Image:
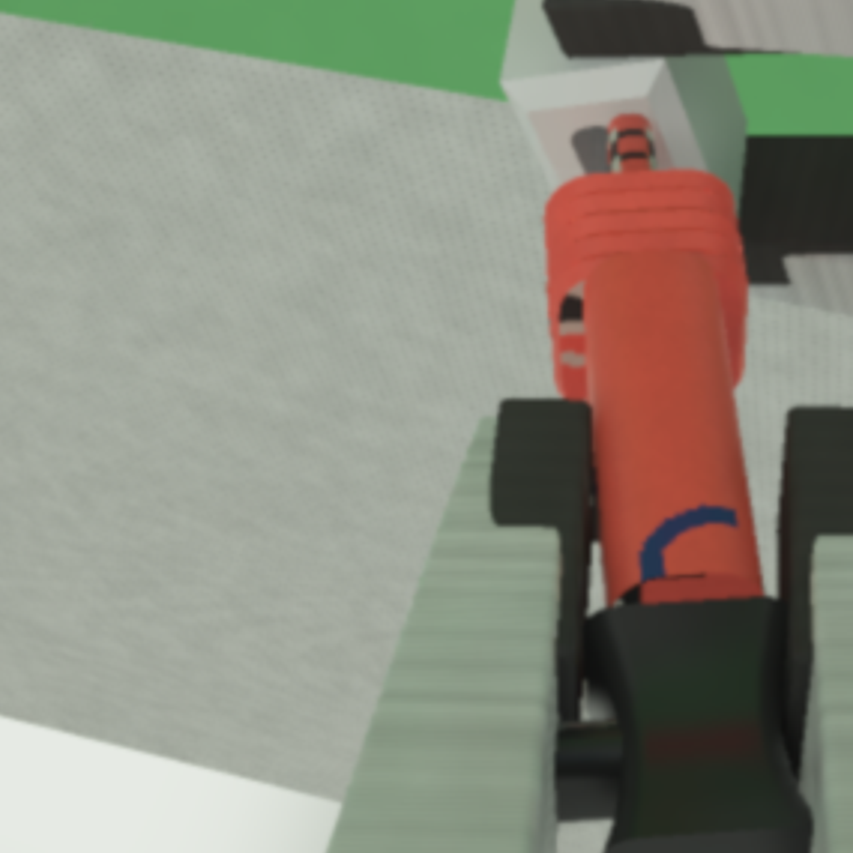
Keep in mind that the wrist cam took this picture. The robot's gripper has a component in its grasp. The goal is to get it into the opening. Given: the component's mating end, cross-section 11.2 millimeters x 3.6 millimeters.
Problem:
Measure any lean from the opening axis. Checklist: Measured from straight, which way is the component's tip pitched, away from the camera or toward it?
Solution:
The tip is pitched 11° away from the camera.
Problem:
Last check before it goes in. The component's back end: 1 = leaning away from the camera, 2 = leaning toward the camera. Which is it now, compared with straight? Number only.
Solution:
2
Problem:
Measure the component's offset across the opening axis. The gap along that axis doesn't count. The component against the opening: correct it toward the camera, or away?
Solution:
away
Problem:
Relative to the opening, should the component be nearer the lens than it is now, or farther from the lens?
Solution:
Farther
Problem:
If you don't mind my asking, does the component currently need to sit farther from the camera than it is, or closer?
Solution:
farther
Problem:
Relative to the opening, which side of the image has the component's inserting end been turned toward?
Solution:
Left
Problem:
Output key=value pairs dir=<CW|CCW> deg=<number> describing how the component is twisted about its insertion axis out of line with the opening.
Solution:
dir=CW deg=16
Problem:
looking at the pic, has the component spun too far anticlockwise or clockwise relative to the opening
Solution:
clockwise
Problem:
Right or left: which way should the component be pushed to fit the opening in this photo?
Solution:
It should be pushed to the left.
